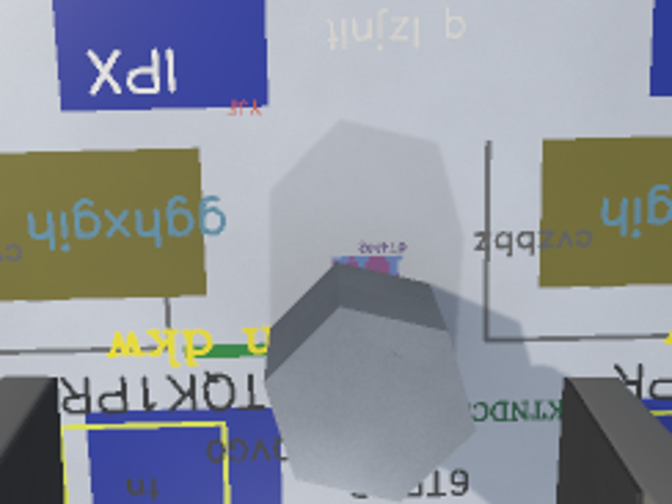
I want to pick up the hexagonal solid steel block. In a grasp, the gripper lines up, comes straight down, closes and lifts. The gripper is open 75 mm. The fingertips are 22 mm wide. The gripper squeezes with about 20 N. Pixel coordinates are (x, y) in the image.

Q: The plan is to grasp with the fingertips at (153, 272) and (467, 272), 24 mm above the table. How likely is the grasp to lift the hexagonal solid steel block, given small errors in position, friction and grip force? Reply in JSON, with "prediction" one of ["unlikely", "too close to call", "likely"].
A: {"prediction": "unlikely"}
